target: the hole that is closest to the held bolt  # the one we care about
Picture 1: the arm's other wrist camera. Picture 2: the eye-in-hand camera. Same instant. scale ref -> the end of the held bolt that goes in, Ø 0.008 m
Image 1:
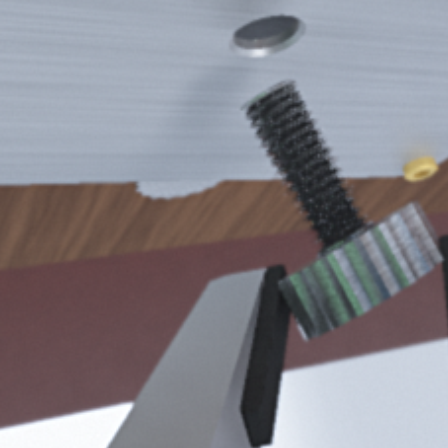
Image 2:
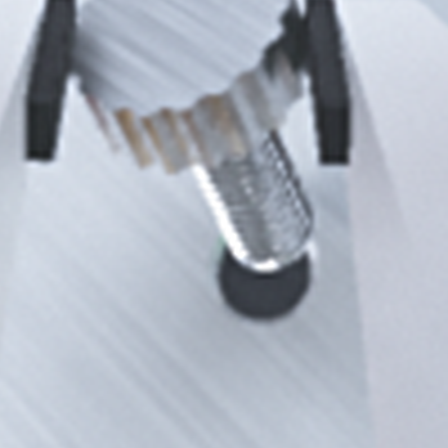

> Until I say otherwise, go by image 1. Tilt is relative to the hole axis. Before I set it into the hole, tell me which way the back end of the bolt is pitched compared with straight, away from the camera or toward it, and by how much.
Away from the camera by 17°

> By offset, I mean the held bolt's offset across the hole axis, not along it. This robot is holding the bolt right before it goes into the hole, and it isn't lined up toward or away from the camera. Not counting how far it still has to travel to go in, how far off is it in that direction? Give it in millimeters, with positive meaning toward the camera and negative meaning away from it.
-0.8 mm

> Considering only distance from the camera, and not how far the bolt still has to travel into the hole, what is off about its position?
It is too far from the camera

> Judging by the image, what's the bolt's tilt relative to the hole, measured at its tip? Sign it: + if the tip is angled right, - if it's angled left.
-14°

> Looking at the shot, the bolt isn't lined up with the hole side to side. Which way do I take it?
Right

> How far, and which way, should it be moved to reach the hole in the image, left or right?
1.7 mm right

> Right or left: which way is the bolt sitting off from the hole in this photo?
left
